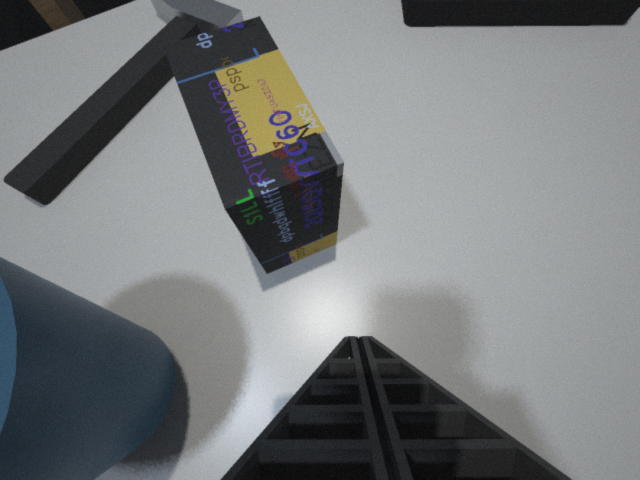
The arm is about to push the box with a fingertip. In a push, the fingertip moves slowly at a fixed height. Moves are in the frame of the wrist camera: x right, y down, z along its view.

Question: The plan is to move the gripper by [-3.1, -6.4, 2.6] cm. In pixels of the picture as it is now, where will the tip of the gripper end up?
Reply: [269, 156]

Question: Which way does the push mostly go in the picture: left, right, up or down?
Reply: up

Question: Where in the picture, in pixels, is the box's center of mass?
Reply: [263, 161]

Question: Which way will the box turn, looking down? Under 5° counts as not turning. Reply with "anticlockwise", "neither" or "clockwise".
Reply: neither
